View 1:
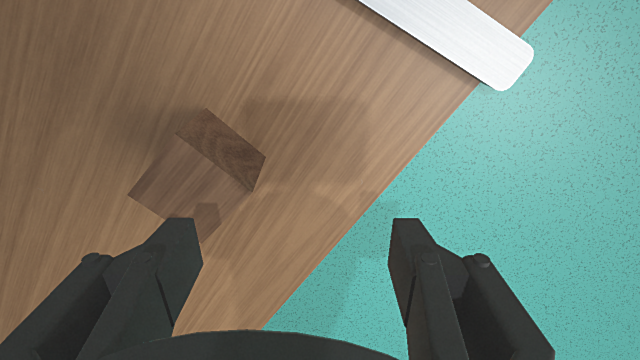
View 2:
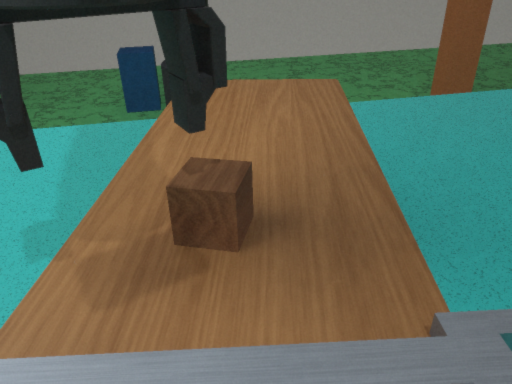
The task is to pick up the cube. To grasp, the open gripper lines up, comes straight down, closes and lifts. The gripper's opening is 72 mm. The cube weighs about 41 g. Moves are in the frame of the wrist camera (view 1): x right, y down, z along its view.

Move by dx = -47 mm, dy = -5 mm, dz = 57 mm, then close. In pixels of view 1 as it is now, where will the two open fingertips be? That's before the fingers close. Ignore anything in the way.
(154, 214) and (283, 214)

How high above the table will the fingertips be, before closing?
19 mm

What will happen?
It slips out as the fingers close.
